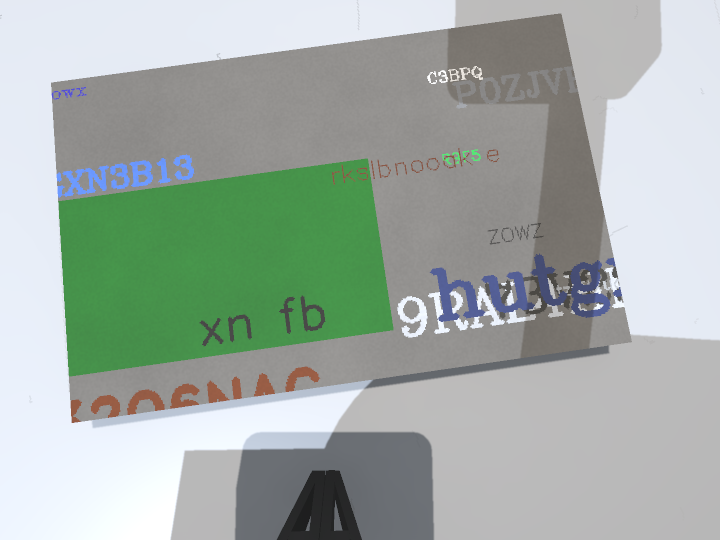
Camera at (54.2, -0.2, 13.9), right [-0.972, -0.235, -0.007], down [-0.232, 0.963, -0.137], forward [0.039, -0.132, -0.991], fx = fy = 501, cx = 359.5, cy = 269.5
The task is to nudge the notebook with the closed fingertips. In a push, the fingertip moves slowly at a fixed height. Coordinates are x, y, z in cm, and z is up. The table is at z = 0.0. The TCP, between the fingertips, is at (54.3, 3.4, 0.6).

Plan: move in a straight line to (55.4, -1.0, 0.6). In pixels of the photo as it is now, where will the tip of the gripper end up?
(327, 299)

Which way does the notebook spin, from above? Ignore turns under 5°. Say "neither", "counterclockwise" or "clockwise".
neither
